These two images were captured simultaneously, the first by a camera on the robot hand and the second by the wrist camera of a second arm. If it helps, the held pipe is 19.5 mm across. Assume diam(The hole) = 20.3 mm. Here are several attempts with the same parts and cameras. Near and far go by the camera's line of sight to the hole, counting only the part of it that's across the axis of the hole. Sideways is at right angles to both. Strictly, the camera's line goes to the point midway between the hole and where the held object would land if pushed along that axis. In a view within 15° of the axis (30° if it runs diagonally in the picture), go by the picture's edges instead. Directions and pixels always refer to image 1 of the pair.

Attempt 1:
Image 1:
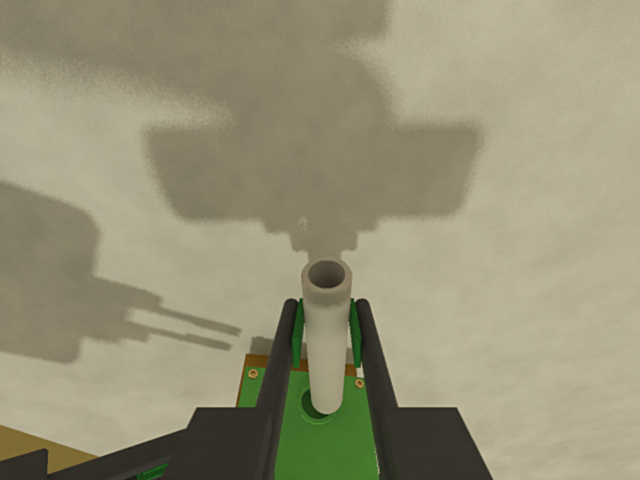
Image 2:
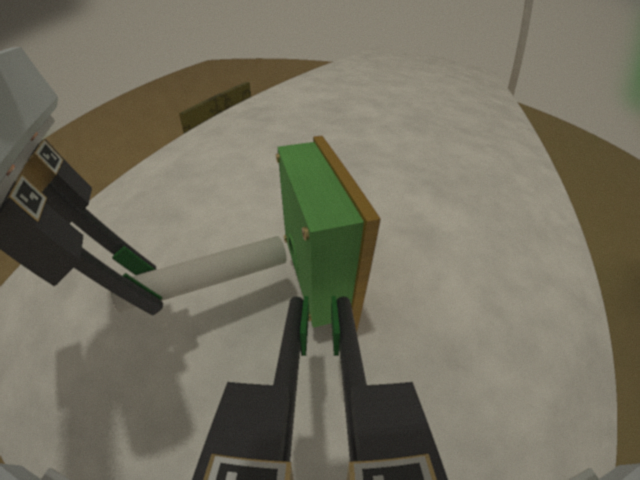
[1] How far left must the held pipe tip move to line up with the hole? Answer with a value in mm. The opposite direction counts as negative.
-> 4.2

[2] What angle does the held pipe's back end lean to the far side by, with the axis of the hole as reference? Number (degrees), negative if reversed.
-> -11

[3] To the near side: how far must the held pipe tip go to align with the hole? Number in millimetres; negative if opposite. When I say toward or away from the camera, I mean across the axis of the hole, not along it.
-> 1.9

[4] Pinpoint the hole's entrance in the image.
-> (317, 402)

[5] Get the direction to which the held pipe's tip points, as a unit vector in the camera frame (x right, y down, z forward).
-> [0.00, 0.74, 0.67]

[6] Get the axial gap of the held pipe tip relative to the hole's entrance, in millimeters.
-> 7.0

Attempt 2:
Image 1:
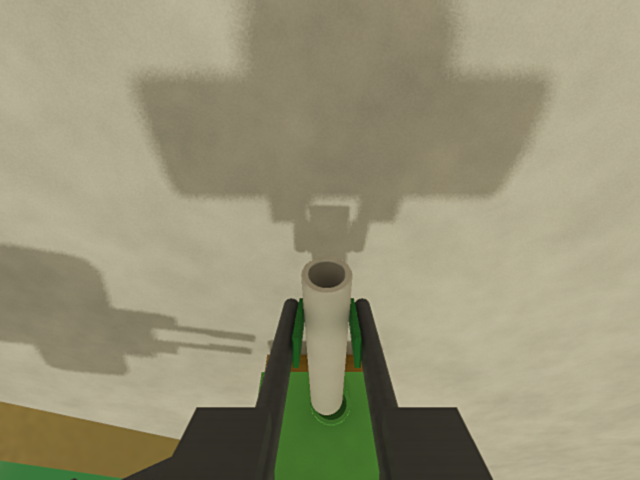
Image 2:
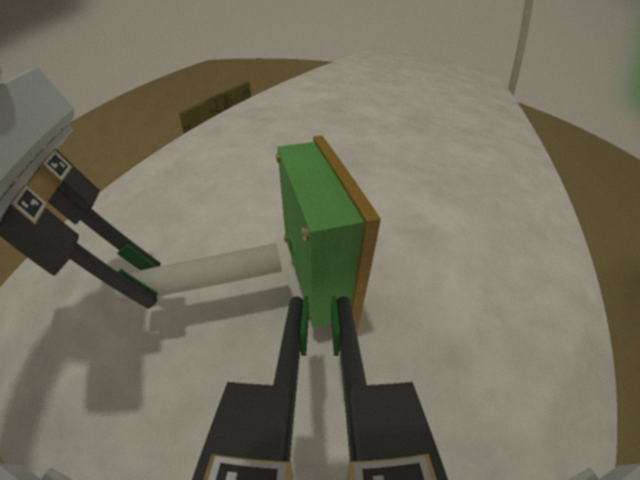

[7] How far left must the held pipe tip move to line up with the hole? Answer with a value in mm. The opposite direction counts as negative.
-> -2.7

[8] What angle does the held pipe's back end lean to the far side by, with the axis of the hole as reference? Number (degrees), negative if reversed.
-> 0

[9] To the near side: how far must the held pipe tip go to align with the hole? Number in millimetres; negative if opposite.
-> -0.8

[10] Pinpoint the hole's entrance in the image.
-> (330, 402)

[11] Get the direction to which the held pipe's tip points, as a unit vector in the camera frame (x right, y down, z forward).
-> [0.00, 0.75, 0.67]

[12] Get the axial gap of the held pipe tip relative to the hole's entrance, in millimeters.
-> 9.6
